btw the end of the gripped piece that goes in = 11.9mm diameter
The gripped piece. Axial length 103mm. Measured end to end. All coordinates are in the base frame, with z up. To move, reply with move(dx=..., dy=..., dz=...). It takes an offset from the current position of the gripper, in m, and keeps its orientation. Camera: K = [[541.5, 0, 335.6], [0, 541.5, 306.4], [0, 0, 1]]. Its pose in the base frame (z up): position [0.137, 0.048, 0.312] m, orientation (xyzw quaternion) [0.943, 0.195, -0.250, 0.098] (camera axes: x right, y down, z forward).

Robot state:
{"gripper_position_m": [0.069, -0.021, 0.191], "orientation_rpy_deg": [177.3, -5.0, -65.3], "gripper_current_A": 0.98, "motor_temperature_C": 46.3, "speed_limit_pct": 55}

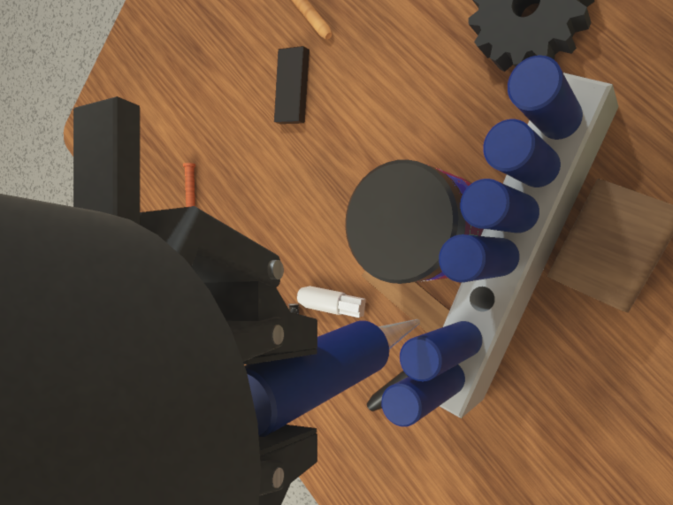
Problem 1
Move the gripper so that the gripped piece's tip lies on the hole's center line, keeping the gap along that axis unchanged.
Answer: move(dx=0.006, dy=0.008, dz=0.000)
